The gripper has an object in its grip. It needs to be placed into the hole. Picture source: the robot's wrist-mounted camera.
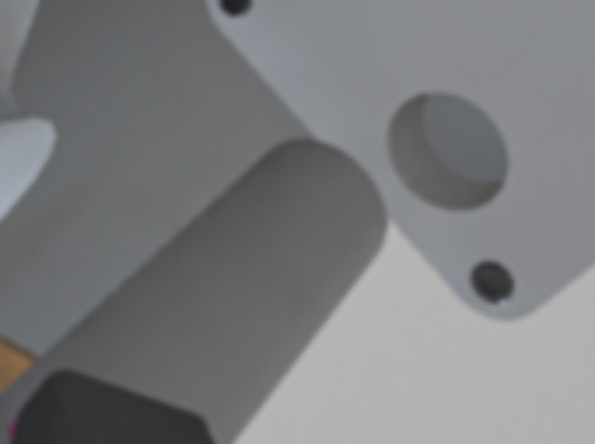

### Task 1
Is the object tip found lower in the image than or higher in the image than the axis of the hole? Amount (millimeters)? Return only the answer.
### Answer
2.1 mm higher

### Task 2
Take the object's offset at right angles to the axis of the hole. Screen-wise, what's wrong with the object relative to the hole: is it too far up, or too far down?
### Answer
It's too far up on the screen.

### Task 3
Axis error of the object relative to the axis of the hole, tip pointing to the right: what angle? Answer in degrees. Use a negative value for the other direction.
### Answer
+1

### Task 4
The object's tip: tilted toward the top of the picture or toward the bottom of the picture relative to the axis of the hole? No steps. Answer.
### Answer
up

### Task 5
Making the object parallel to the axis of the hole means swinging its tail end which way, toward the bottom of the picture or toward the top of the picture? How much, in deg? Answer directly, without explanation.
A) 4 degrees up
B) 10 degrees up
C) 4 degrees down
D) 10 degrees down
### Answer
B
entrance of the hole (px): [445, 151]
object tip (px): [319, 204]
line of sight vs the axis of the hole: 20 degrees
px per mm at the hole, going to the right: 7.7
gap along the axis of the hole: 40.9 mm
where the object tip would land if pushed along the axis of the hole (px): [427, 133]
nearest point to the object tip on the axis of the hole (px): [340, 228]
